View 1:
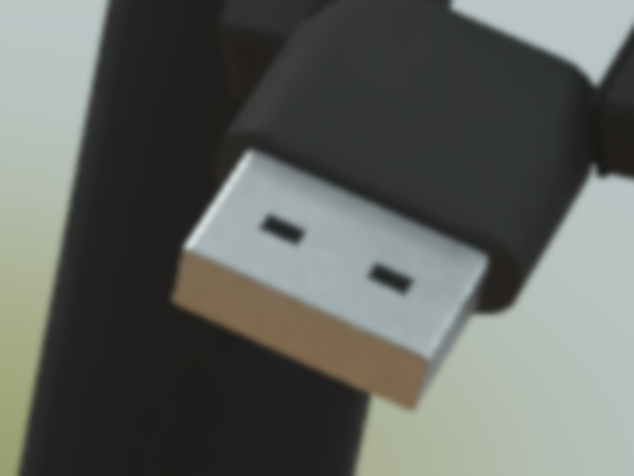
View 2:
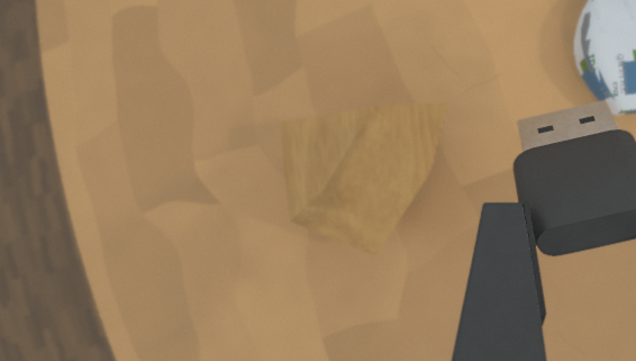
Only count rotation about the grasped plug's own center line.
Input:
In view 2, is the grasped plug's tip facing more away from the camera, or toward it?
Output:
Away
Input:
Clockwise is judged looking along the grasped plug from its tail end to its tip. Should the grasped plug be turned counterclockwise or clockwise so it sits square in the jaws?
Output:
Clockwise
